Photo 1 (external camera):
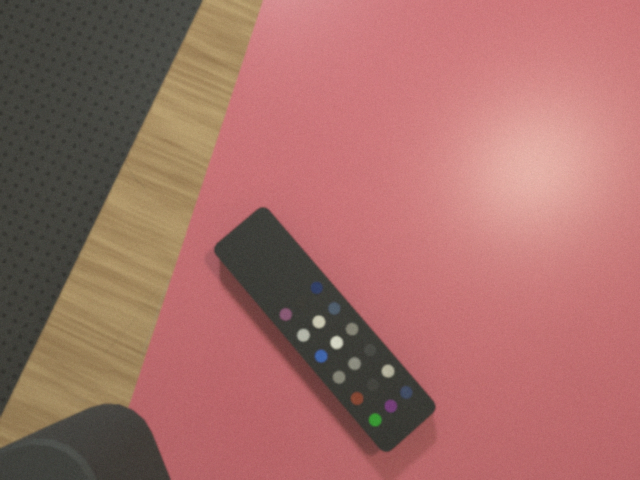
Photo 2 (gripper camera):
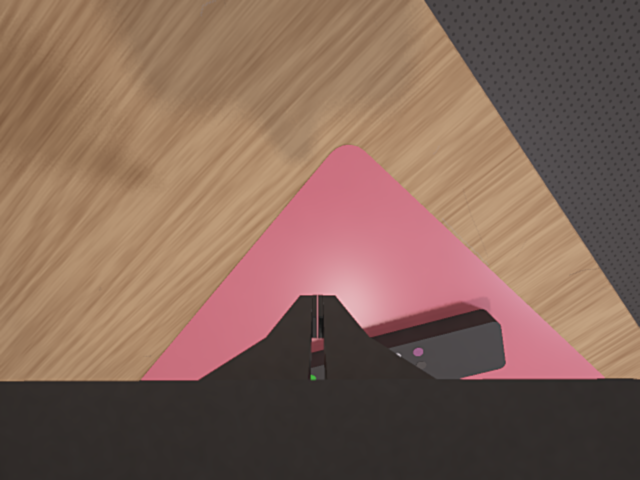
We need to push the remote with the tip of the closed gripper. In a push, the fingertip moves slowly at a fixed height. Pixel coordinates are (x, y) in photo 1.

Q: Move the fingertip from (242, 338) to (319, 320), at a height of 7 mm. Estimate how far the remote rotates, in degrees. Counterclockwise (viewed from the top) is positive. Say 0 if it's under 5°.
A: -16
